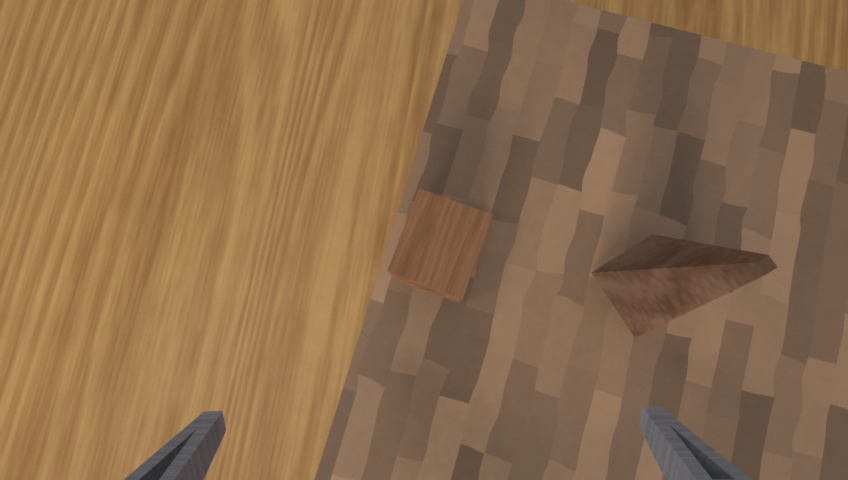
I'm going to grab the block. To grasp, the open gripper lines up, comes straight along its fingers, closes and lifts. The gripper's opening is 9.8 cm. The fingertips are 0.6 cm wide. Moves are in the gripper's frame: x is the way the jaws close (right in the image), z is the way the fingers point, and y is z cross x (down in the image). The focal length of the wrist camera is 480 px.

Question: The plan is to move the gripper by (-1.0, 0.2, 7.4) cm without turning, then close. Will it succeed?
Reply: No

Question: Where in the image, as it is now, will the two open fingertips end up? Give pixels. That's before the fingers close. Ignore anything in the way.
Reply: (275, 290) and (533, 287)

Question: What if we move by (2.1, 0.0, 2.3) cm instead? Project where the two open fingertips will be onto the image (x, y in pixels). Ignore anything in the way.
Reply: (331, 361) and (681, 358)

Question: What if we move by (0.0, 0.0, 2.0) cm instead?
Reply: (253, 369) and (610, 366)

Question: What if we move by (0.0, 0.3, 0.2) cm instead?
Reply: (229, 424) and (636, 420)

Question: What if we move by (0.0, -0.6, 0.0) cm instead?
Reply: (220, 399) and (644, 395)

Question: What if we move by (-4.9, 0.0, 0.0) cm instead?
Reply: (18, 422) and (431, 419)

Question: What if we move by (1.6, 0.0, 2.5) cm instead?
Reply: (316, 357) and (661, 354)

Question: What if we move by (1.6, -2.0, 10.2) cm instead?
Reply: (349, 211) and (583, 208)
